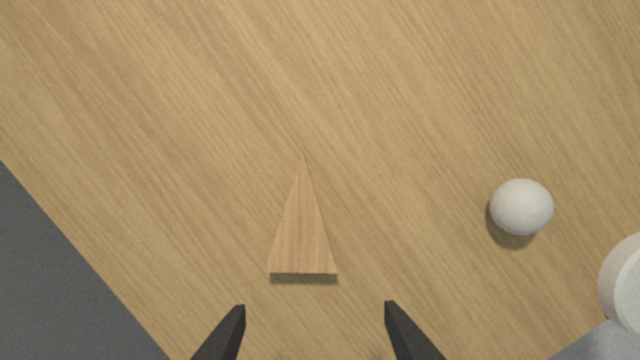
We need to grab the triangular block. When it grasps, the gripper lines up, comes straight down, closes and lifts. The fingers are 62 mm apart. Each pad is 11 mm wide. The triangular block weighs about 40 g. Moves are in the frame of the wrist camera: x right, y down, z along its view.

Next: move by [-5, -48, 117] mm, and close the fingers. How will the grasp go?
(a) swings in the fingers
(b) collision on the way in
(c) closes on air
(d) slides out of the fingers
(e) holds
e

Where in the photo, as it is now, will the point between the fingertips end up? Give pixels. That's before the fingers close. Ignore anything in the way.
[310, 194]

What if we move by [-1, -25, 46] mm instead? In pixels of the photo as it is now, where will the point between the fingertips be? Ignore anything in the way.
[314, 240]
